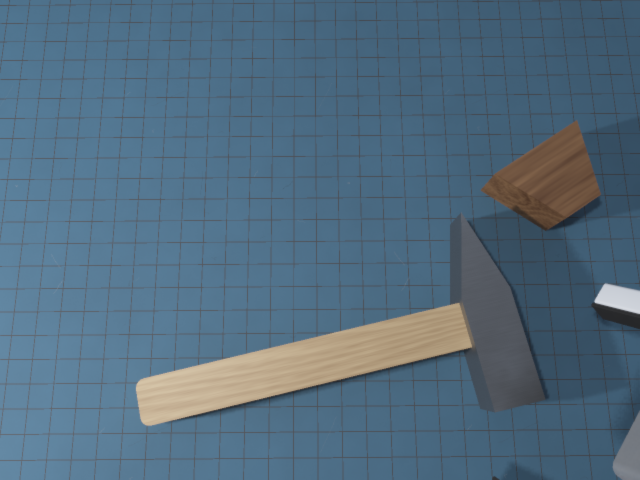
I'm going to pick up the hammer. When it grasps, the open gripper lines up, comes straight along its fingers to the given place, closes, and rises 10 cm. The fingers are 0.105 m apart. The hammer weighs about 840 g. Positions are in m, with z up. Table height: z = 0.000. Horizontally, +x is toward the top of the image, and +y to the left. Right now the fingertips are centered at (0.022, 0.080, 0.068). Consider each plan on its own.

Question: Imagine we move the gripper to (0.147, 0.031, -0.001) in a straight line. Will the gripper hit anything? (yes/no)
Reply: yes

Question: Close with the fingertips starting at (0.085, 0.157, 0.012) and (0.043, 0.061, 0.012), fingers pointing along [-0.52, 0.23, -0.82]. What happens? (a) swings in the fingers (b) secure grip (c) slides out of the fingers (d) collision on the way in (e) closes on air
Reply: a

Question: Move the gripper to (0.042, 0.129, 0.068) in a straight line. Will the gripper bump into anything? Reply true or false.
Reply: false

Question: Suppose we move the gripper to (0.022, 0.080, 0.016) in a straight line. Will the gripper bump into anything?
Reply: No.
